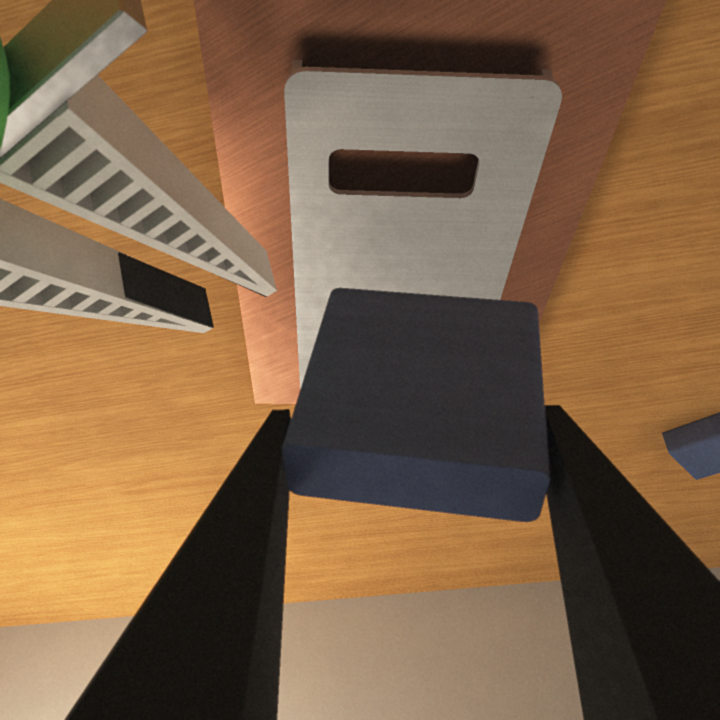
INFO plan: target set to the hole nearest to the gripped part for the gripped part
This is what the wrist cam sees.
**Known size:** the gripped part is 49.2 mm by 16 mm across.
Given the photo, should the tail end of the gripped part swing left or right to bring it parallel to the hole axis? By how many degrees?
8° right

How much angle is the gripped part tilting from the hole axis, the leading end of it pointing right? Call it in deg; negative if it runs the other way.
8
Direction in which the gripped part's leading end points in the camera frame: [0.15, -0.67, 0.73]
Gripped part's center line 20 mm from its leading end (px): (423,377)
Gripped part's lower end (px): (430,320)
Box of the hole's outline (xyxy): [328, 149, 478, 198]
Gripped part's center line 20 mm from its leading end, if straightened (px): (436,388)

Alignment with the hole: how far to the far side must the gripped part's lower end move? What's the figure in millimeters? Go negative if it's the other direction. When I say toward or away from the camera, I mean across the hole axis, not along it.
22.7

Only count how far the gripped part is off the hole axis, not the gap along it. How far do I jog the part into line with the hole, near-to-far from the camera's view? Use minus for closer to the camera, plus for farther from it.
+22.7 mm
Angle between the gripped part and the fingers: 9°
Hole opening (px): (402,174)

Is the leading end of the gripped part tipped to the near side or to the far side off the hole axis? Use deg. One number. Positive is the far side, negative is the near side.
11
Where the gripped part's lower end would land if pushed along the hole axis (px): (411,115)

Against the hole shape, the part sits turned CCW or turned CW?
CCW

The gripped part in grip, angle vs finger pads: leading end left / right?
Right
